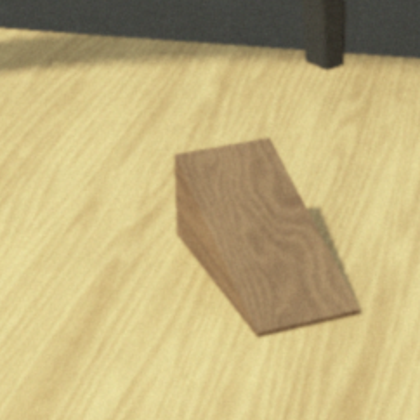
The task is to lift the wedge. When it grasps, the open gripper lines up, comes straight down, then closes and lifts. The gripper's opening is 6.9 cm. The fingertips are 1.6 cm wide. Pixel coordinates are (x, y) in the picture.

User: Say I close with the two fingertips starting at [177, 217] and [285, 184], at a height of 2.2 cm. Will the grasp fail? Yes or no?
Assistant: No
